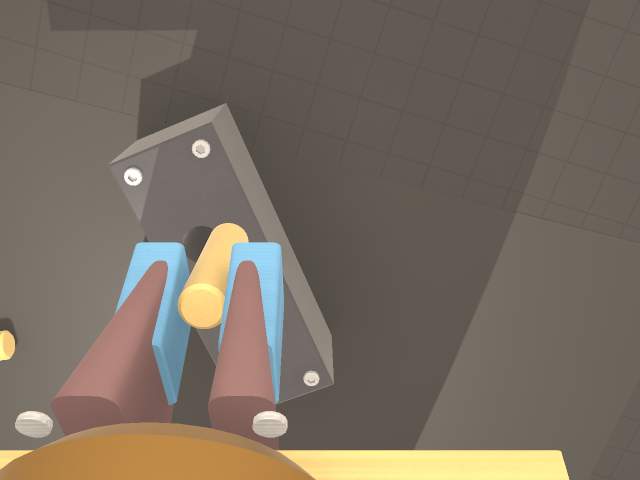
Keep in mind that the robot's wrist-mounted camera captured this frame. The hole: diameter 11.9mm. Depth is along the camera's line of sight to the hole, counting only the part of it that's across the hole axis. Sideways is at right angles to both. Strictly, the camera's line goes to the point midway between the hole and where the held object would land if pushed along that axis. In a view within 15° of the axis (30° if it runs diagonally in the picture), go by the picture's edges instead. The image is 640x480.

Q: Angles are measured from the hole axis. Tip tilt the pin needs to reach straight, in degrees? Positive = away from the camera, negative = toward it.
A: -2°
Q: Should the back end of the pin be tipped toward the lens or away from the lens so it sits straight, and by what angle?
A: Away from the lens, 2°
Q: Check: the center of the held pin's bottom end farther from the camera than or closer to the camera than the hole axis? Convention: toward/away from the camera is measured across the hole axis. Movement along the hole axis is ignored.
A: closer
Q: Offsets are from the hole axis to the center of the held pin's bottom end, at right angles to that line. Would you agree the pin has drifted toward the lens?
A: Yes
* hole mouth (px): [202, 245]
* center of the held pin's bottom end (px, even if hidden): [229, 240]
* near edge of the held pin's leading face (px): [235, 226]
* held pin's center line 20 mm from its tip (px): [218, 268]
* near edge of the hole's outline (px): [209, 227]
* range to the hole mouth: 19.2 cm
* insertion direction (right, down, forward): [-0.01, -0.36, 0.93]
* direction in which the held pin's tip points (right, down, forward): [0.00, -0.33, 0.94]
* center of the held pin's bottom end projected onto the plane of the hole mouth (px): [235, 222]
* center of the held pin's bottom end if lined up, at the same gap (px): [194, 264]
